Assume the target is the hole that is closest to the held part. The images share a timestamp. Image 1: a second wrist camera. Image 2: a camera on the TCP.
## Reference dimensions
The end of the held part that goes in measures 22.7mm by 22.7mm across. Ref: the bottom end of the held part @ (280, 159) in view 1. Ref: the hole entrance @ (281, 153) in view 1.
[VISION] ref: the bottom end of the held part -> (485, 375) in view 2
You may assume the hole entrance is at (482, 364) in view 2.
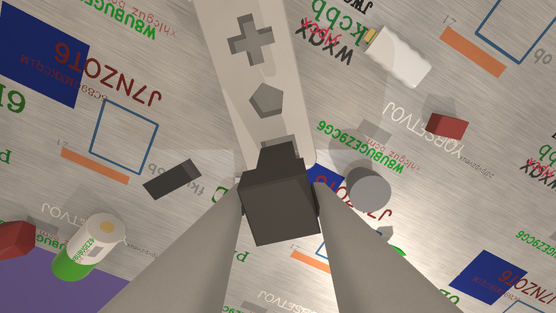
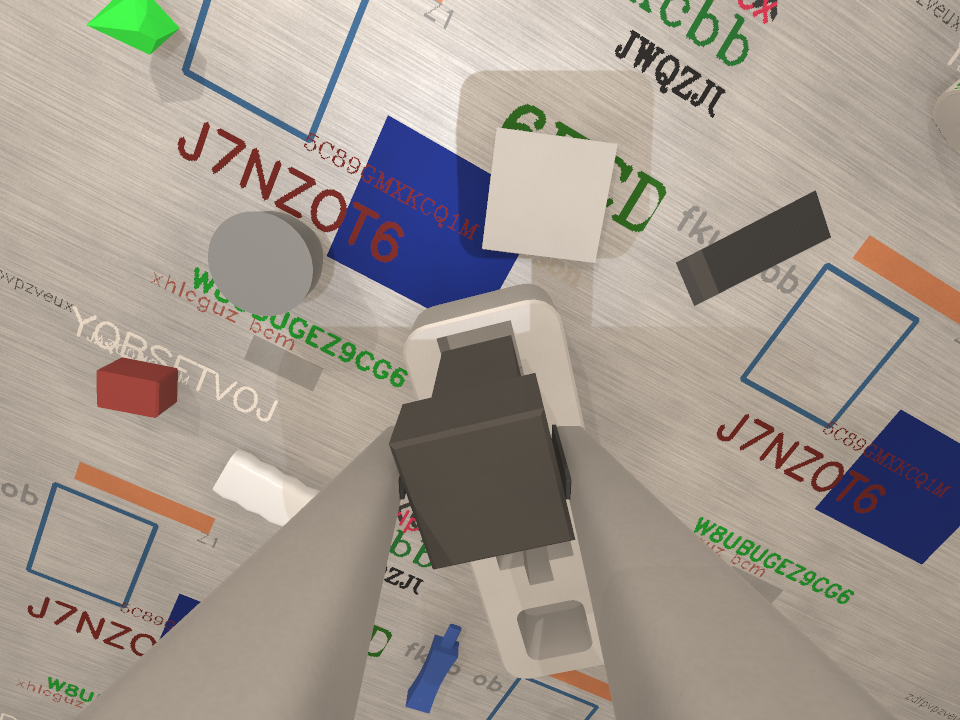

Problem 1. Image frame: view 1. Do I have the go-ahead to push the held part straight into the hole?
Yes. It's lined up and straight, so push it straight in.
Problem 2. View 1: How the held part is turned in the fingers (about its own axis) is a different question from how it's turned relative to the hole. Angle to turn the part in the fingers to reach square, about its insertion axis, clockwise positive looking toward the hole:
+14°
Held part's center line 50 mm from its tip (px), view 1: (280, 191)
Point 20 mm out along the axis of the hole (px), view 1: (281, 163)
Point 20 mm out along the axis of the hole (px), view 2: (482, 385)
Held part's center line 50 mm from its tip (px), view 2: (485, 447)
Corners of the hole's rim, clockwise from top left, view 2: (436, 338), (510, 320), (527, 389), (456, 406)
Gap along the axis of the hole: 11.3 mm
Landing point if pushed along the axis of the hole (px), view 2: (485, 364)
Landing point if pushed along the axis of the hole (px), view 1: (280, 153)
